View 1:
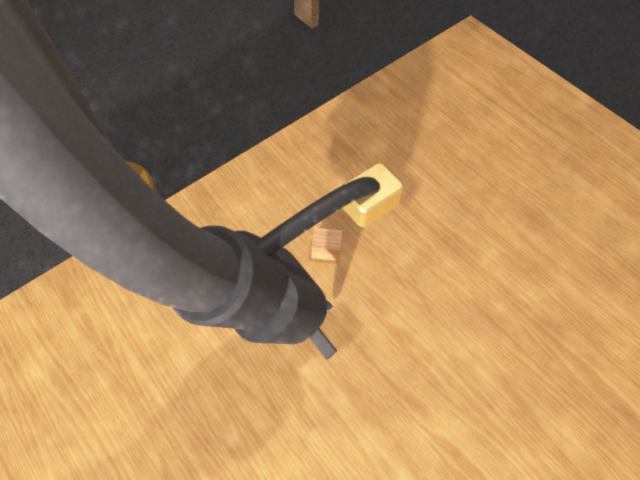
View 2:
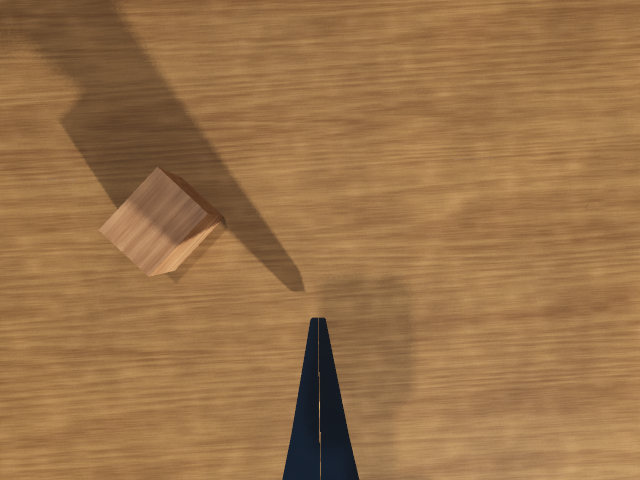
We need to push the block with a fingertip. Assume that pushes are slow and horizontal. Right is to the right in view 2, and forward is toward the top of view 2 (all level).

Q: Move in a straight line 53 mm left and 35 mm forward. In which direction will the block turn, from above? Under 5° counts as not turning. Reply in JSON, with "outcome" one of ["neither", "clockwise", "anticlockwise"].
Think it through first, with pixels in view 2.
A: The push goes from [318, 321] to [183, 232].
In view 2, it goes mostly left.
The center of mass is at [166, 223].
The push's line passes through the center of mass.
Pushing left, through the center of mass, slides it with almost no turn.
Answer: {"outcome": "neither"}
